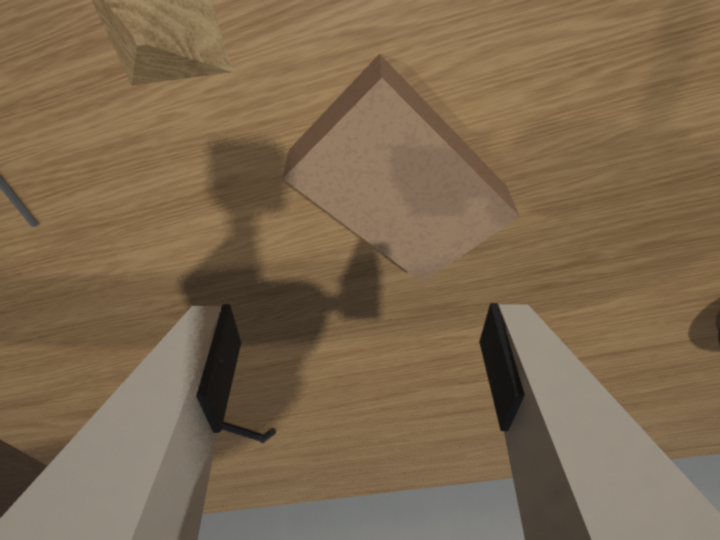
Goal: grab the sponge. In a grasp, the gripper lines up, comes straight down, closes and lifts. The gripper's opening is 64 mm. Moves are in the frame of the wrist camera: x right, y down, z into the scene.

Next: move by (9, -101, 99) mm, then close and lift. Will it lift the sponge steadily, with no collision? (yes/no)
no

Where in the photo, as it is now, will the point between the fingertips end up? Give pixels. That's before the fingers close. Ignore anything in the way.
(379, 86)

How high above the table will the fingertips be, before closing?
7 mm

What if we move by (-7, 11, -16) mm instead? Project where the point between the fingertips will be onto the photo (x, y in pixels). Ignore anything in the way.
(329, 378)

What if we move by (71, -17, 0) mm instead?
(634, 255)

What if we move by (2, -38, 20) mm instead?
(367, 190)

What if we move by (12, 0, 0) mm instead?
(408, 322)
